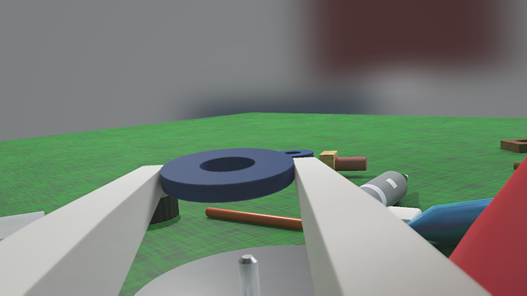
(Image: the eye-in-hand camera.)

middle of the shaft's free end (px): (247, 256)
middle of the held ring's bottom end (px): (228, 180)
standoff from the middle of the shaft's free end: 26.1 mm
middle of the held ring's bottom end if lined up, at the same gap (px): (241, 176)
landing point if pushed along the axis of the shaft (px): (235, 262)

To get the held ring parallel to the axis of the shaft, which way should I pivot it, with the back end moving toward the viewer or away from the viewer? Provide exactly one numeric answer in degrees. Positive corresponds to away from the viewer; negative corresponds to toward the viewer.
5.7

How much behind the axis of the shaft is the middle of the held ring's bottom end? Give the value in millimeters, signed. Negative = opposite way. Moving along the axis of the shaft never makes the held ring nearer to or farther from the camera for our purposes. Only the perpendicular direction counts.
-4.2

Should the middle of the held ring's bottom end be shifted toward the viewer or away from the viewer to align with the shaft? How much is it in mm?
away, 4.2 mm

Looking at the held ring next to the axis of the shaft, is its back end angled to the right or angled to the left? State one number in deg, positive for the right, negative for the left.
0.3
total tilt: 5.7 degrees
